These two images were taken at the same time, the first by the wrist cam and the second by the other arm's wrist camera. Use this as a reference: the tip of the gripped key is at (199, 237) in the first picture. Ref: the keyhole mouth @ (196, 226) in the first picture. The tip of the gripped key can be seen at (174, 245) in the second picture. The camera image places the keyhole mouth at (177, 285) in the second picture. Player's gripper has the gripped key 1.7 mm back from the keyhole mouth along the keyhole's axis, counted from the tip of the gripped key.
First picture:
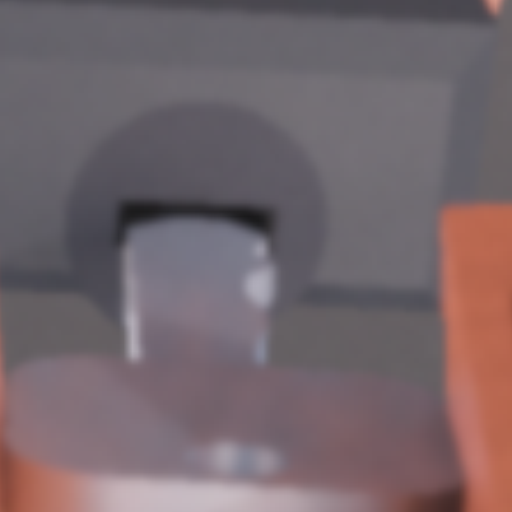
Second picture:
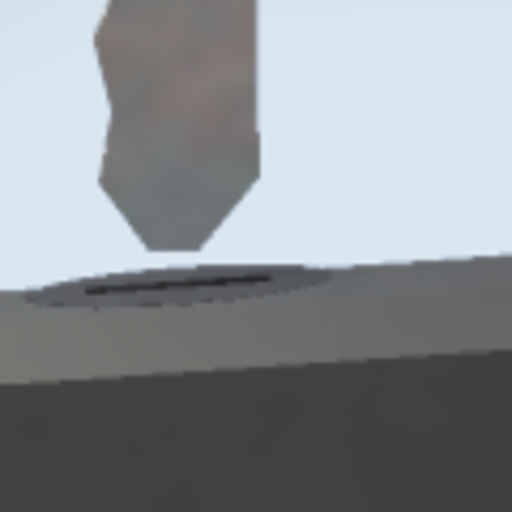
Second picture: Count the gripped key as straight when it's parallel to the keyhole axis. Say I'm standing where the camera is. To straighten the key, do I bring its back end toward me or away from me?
Away
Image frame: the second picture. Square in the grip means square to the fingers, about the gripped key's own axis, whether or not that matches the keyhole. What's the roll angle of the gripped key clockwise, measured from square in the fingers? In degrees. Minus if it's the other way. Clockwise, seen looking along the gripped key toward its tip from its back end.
+9
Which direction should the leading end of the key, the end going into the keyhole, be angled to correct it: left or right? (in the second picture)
right
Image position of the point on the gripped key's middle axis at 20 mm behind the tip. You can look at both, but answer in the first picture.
(213, 338)
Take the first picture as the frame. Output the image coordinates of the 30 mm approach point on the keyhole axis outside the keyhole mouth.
(235, 497)
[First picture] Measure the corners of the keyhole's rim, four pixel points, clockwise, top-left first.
(118, 198), (278, 206), (273, 254), (114, 246)
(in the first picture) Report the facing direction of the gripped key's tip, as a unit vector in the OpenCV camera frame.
[0.04, -0.34, 0.94]
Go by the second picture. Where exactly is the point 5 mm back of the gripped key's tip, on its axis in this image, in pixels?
(172, 127)
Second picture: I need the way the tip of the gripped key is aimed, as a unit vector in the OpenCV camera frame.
[0.05, 0.86, 0.51]
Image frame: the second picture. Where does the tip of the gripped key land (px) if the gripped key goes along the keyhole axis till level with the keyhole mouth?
(176, 286)
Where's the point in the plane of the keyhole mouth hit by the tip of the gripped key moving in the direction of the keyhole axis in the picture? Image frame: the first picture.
(197, 224)
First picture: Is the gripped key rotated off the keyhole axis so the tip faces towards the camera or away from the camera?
away
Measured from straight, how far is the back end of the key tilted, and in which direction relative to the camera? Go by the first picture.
10°, toward the camera
